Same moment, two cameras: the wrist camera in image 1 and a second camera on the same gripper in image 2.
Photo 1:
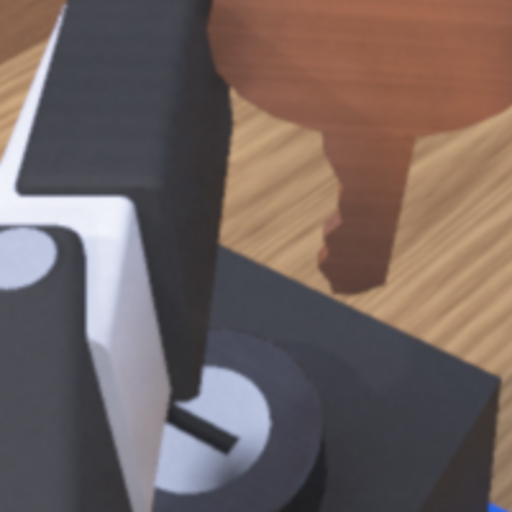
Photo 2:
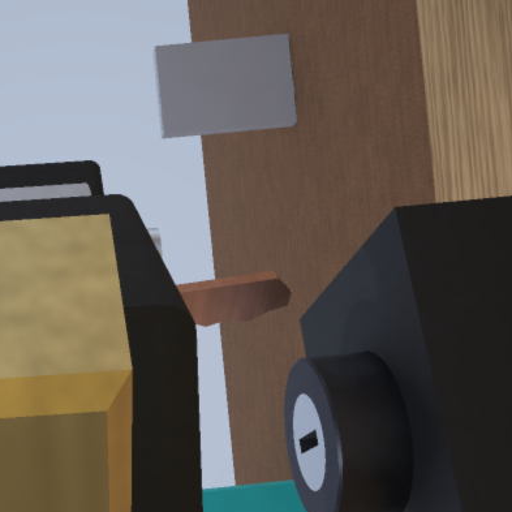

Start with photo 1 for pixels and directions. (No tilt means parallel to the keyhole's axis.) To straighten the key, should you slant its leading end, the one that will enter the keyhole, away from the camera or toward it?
toward

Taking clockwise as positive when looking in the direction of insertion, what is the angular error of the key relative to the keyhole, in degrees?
-31°

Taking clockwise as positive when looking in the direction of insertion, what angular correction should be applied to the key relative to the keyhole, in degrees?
31°

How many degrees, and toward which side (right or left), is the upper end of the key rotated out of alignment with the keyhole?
4° to the right

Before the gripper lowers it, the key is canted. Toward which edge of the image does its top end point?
Right

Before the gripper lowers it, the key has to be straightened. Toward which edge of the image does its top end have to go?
Left

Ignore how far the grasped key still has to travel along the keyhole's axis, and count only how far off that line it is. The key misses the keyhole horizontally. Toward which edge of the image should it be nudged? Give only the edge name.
left

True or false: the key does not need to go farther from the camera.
True

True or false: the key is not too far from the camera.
False
